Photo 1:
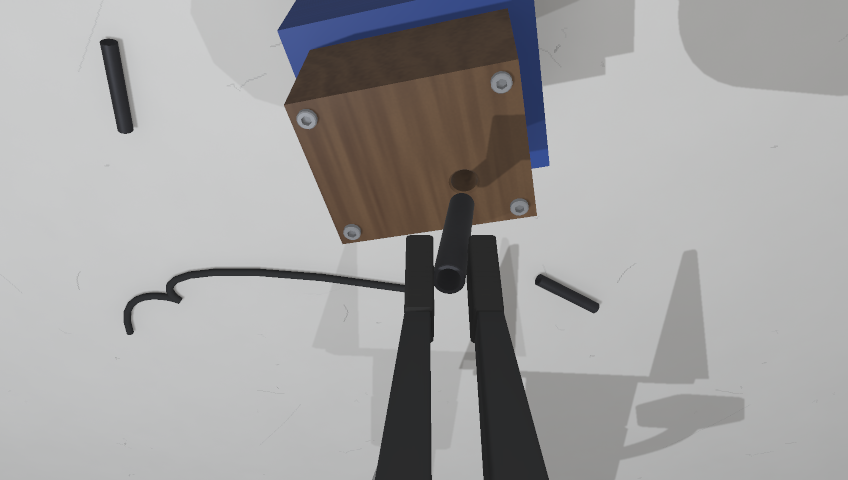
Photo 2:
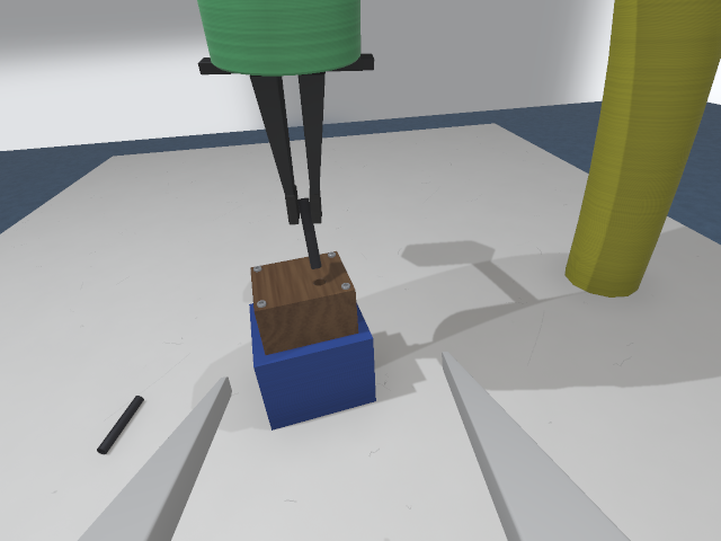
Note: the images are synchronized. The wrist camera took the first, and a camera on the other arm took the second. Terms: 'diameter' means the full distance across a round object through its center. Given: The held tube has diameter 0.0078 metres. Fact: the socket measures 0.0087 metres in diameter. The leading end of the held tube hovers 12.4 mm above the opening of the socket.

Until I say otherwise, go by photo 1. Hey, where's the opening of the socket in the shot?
(464, 181)
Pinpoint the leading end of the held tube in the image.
(461, 204)
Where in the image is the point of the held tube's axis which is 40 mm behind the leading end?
(451, 262)
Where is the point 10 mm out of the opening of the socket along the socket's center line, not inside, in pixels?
(464, 200)
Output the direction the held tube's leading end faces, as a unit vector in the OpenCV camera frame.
[0.12, -0.41, 0.90]
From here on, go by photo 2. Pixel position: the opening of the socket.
(319, 281)
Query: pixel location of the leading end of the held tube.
(316, 267)
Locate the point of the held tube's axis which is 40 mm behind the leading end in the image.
(305, 211)
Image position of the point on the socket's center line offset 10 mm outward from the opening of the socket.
(318, 270)
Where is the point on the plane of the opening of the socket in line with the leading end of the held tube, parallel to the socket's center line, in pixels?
(318, 281)
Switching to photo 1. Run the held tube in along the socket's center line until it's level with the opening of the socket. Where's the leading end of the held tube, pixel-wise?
(461, 181)
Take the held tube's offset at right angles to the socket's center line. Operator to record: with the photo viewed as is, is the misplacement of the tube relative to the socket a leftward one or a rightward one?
Leftward
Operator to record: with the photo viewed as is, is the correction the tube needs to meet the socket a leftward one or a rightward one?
Rightward
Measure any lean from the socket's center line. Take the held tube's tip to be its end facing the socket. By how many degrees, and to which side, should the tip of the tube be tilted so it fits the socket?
4° to the left
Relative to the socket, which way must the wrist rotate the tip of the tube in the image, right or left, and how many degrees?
Left, 4 degrees
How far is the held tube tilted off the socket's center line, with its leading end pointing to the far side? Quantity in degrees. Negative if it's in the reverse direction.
+17
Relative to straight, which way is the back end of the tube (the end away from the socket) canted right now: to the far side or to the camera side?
Camera side
